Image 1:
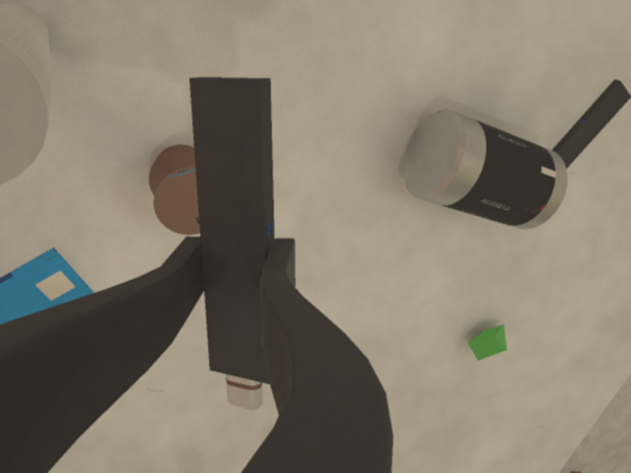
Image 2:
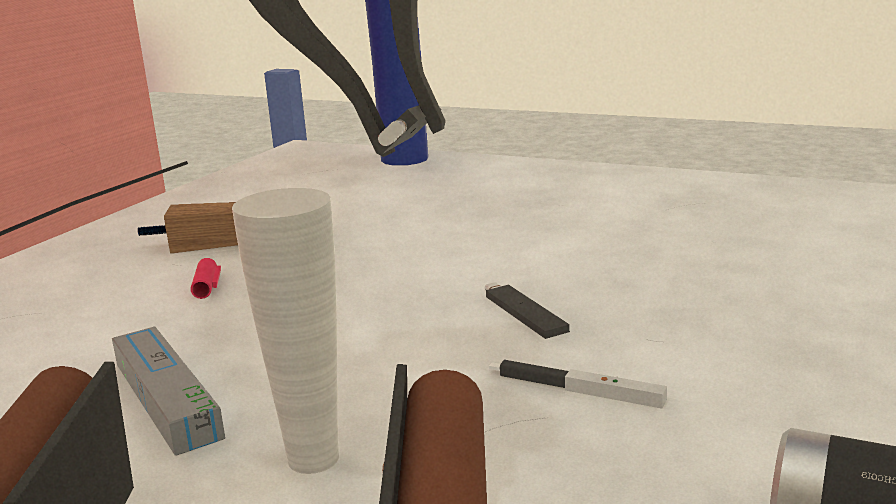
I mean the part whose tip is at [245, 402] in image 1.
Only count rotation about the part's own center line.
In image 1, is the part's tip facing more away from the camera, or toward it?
Away

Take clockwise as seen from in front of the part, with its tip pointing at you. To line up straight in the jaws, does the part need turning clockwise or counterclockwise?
Clockwise

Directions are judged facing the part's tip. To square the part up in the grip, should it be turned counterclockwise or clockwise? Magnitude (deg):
18° clockwise
